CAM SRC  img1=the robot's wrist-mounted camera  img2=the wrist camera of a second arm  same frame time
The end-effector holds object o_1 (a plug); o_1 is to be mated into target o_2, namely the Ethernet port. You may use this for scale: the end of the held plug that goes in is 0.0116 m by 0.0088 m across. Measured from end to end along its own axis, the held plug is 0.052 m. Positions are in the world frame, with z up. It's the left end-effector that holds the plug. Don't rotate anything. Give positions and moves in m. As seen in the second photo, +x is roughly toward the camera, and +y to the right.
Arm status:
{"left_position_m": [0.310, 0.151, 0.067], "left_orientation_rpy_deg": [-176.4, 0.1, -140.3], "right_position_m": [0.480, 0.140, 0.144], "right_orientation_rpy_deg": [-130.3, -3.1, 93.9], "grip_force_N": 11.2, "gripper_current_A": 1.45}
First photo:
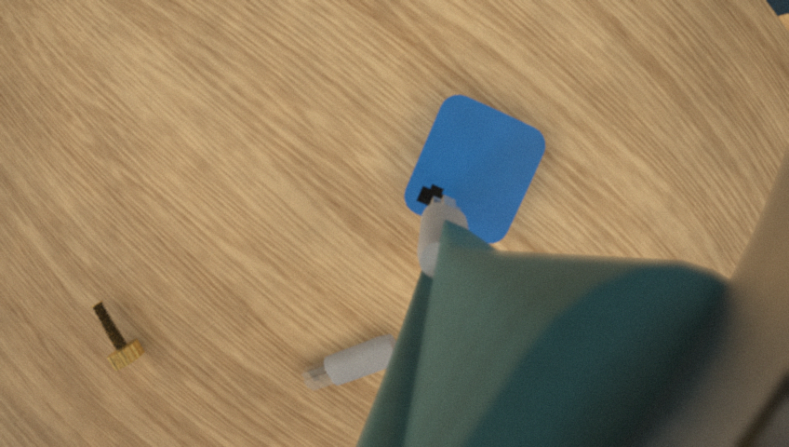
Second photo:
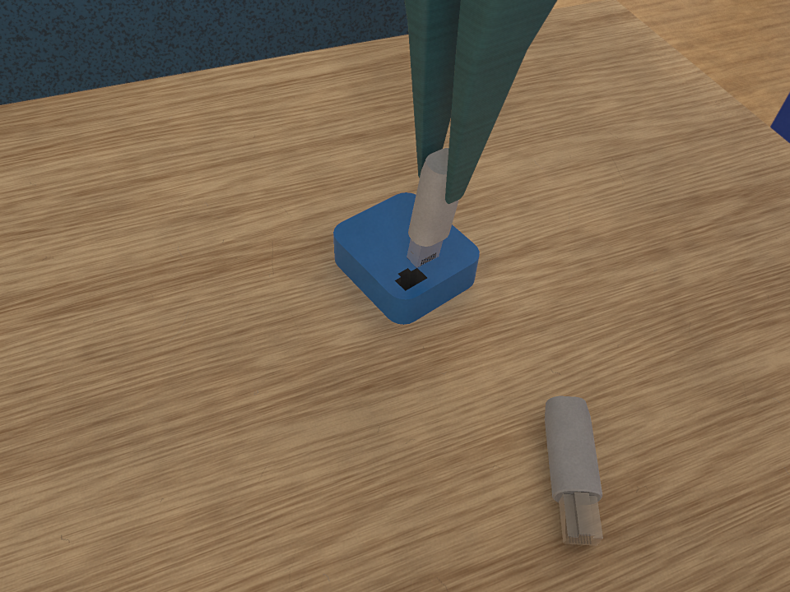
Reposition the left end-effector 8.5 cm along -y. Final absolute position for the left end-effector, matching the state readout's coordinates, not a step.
[0.310, 0.066, 0.067]

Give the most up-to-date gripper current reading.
1.45 A

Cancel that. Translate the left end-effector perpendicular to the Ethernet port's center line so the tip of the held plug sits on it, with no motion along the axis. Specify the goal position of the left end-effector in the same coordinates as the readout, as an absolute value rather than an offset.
[0.313, 0.147, 0.067]
